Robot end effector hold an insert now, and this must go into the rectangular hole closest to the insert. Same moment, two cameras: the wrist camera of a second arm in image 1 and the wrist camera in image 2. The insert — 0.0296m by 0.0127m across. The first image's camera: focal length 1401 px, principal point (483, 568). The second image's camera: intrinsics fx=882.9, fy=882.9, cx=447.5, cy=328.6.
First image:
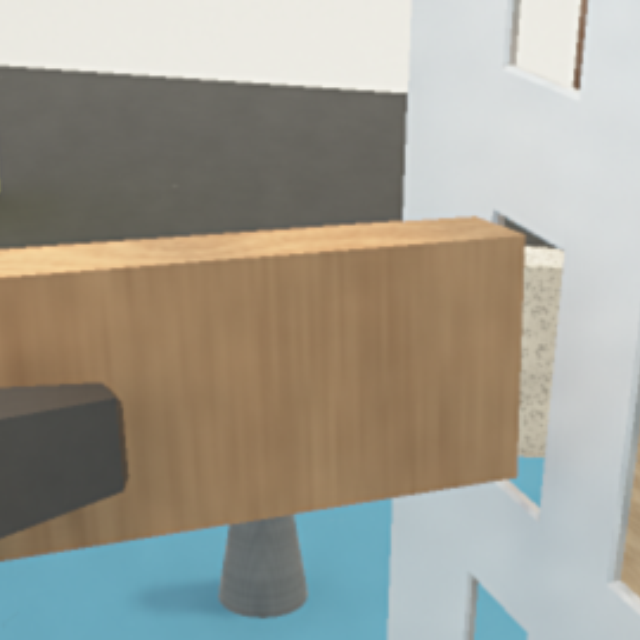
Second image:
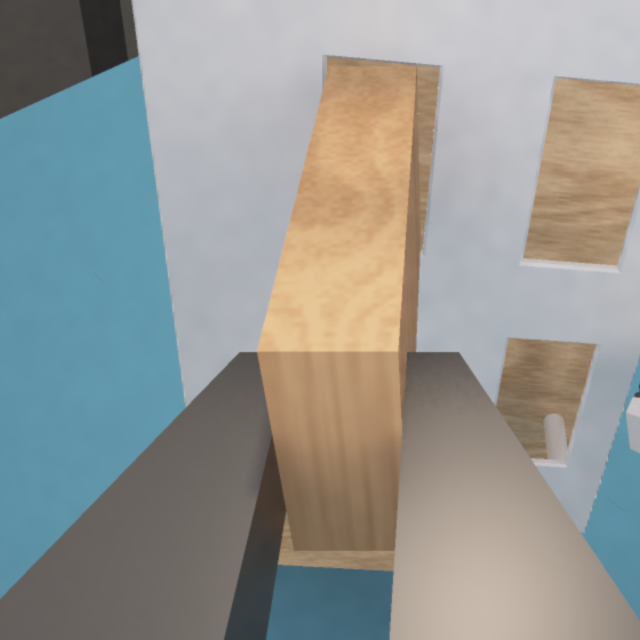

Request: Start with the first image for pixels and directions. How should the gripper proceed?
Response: Roll the insert 5 degrees clockwise, as seen from its tail end. Move the insert 2.6 mm down in the image. Then slide it straight in.
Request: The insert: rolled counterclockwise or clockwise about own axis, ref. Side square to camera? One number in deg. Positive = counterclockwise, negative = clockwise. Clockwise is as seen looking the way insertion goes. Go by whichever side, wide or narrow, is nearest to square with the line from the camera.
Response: -17
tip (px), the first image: (496, 347)
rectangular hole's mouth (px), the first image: (516, 367)
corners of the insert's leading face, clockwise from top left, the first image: (475, 216), (525, 235), (517, 478), (471, 446)
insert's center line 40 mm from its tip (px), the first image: (175, 385)
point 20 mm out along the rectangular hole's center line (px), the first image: (367, 385)
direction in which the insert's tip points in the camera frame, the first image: [0.89, -0.17, 0.42]
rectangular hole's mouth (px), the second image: (377, 164)
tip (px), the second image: (378, 157)
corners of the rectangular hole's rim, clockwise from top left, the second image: (325, 58), (440, 68), (422, 255), (324, 247)
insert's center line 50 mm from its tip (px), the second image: (350, 378)
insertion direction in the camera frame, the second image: [0.00, -0.64, 0.77]
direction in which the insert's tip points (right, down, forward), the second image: [0.00, -0.64, 0.77]
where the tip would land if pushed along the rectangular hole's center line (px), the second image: (379, 148)
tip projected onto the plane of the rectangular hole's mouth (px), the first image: (518, 345)
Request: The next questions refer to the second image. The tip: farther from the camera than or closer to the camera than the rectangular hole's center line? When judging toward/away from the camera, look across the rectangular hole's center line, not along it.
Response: closer
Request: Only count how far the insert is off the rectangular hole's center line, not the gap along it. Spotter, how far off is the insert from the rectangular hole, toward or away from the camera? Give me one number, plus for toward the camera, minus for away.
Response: +2.9 mm
